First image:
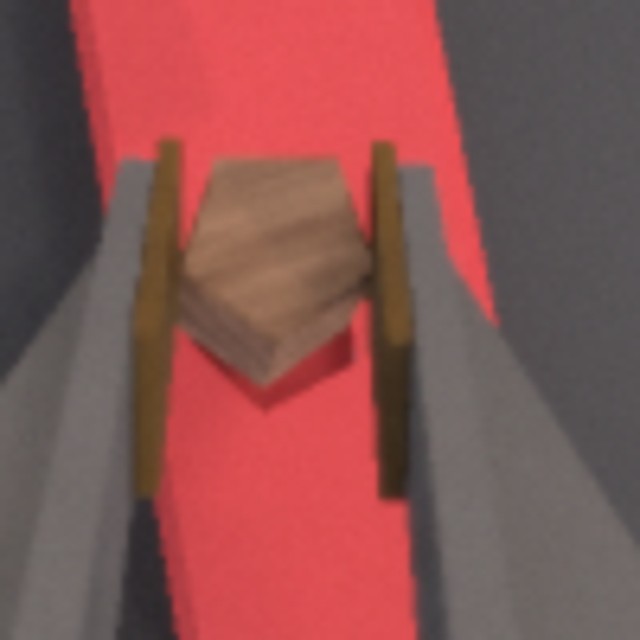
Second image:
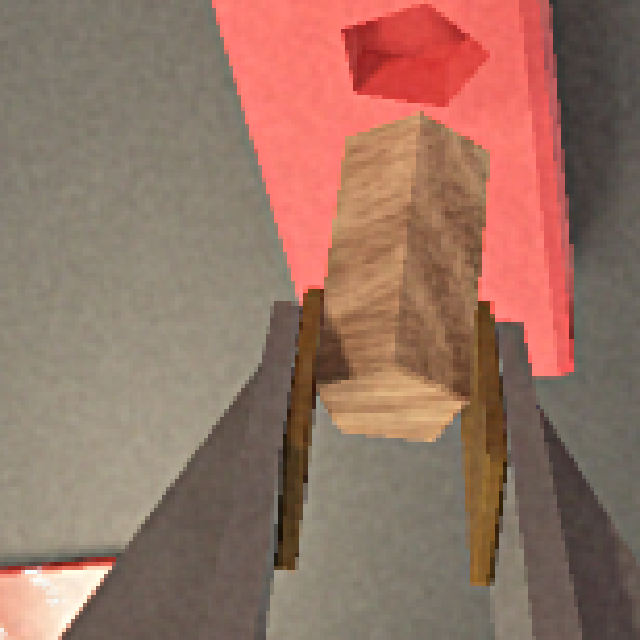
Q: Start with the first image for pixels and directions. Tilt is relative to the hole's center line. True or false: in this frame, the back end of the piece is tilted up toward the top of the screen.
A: True

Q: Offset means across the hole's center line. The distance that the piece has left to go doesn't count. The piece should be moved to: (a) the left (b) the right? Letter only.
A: b

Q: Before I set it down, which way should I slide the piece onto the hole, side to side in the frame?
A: Right

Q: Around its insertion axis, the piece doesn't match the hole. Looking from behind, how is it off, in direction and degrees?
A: Counter-clockwise by 8°

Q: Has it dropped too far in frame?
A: No

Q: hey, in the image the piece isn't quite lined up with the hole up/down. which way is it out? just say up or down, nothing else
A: up

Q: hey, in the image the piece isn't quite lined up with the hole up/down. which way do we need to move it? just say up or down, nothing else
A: down

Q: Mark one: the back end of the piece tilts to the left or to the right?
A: right
